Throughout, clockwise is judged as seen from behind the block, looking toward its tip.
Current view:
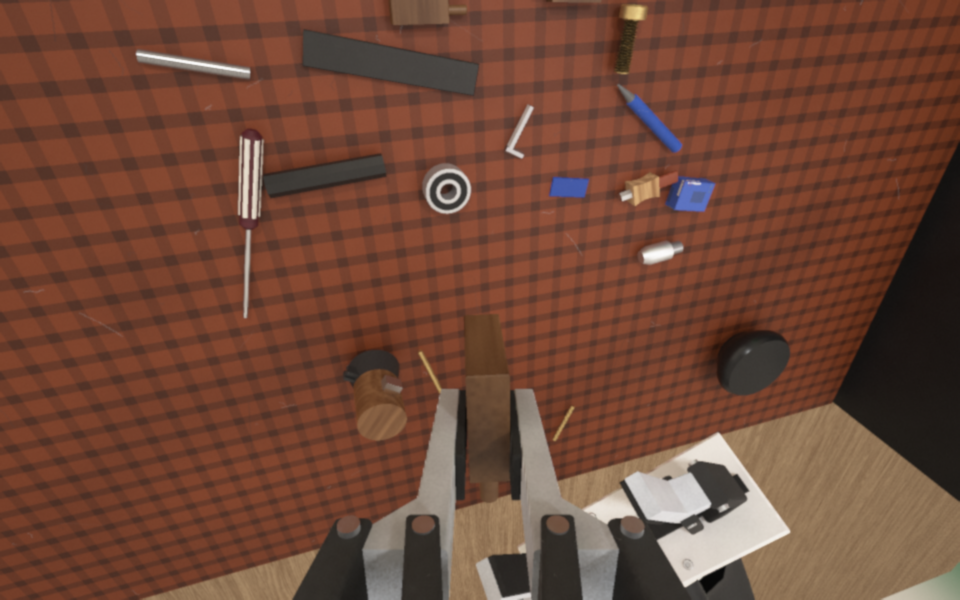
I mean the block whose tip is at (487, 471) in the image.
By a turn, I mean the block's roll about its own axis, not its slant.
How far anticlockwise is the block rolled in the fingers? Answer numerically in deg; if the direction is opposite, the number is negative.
3
